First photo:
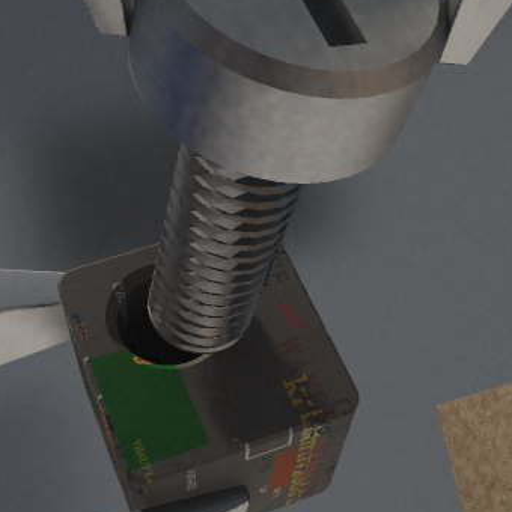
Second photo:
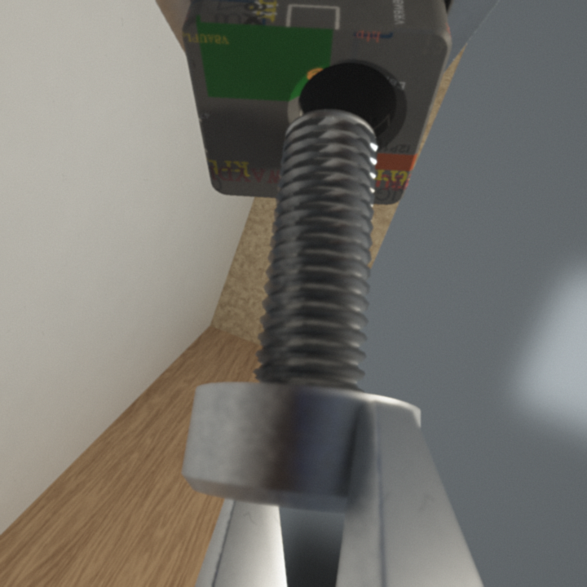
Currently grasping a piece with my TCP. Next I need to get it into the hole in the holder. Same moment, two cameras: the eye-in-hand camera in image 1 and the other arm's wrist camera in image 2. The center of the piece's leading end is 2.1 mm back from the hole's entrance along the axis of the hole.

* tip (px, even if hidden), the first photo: [197, 312]
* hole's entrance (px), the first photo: [168, 314]
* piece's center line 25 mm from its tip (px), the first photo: [224, 224]
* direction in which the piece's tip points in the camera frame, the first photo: [-0.20, 0.45, 0.87]
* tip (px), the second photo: [330, 139]
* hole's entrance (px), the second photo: [346, 114]
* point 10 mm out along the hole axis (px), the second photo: [346, 148]
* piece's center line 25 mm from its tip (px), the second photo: [320, 245]
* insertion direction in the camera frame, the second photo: [0.07, -0.86, 0.51]
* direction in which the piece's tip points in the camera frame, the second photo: [0.10, -0.94, 0.34]
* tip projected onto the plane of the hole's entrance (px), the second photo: [330, 133]
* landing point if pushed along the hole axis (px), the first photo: [198, 318]

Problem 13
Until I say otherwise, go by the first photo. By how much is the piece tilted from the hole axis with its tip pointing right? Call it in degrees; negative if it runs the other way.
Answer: -10.8

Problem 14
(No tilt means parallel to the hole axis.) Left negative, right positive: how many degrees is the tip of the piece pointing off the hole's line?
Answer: -10.8°

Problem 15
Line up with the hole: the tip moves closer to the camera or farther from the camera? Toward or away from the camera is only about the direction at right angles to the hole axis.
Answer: farther

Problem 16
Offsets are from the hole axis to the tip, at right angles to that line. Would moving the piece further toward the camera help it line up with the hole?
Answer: No

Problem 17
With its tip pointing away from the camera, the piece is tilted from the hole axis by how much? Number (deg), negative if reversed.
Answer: -1.5

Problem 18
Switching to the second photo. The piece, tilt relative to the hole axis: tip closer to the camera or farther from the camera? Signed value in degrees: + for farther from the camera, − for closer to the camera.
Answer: -10.5

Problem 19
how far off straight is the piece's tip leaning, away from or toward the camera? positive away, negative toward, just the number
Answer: -10.5°

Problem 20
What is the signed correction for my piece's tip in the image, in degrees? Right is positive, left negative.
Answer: -2.7°

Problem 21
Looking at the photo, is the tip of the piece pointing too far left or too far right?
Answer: It's pointing too far right.
